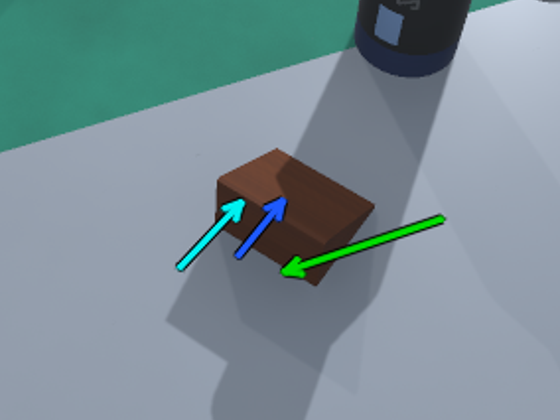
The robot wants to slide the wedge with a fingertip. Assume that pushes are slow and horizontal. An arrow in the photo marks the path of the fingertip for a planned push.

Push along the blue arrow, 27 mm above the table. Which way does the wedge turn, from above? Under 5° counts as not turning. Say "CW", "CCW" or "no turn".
no turn
